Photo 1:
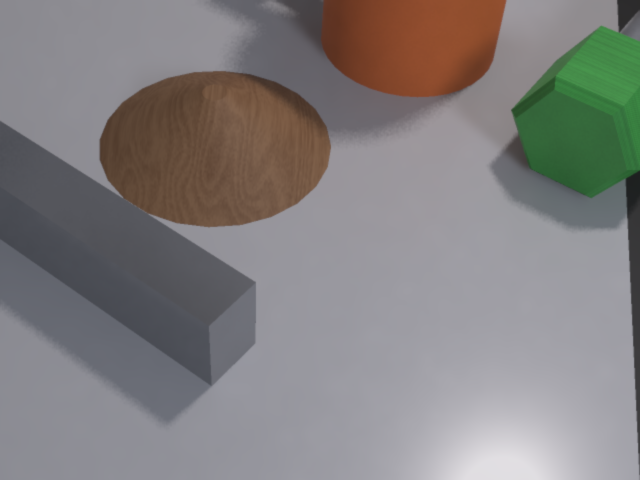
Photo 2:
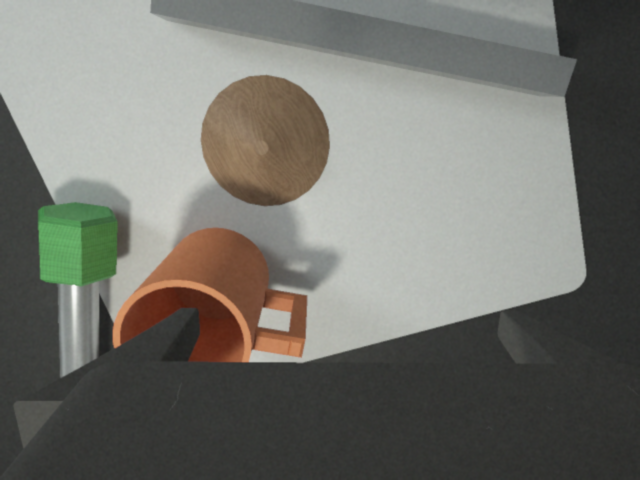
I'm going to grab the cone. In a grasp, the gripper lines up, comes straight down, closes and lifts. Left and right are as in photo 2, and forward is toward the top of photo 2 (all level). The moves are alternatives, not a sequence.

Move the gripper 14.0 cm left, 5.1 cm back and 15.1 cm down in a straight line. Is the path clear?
No

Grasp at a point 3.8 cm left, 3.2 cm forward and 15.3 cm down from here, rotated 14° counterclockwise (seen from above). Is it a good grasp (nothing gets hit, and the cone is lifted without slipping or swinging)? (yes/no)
no

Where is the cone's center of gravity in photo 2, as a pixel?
(264, 144)

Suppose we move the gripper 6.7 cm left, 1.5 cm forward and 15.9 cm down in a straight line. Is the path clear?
Yes
